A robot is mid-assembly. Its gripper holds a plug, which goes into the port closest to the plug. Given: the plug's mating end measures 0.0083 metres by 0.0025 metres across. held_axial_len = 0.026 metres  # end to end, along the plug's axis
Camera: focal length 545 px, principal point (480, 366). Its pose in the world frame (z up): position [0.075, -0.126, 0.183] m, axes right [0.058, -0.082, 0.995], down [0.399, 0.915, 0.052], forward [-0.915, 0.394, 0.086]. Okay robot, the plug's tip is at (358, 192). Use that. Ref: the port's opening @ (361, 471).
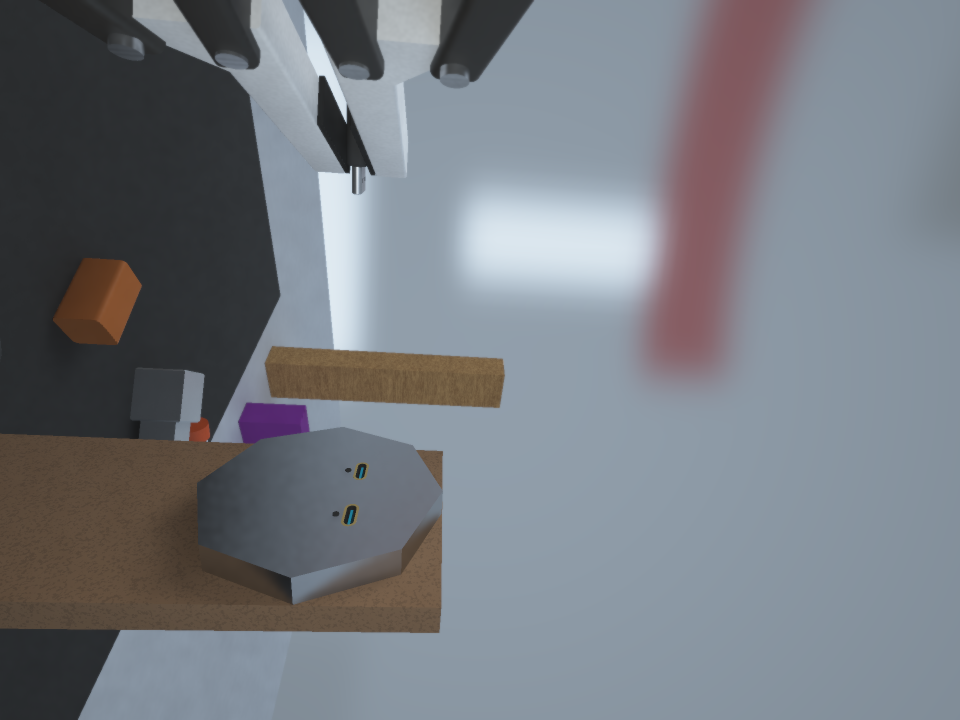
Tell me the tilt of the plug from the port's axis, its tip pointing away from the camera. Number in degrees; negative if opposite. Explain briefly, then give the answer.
If it were straight, the plug would be seen about 84° from end-on
It's seen about 81° from end-on
Its rear end leans 84 - 81 = 3° closer to the camera, so its tip points farther from the camera
Final answer: 3

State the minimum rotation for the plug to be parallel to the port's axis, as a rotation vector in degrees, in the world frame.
[1, 0, -2]

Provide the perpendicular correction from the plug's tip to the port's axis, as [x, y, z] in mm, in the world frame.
[-3.6, 0.0, -0.3]

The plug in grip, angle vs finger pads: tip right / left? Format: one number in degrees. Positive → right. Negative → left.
-1

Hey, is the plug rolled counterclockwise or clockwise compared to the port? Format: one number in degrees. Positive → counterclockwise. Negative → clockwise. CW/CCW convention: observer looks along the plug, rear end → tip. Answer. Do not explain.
-1

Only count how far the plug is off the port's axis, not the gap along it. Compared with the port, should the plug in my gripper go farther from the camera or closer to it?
It should go farther from the camera.

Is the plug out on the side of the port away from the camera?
No

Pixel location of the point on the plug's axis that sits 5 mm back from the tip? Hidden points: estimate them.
(359, 172)

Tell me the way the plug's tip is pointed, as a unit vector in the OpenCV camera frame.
[-0.10, 0.90, 0.43]

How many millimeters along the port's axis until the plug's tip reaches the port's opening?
90.0 mm

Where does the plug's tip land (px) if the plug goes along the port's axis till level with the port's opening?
(360, 477)

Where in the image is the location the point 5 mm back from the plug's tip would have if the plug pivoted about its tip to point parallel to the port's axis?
(358, 172)
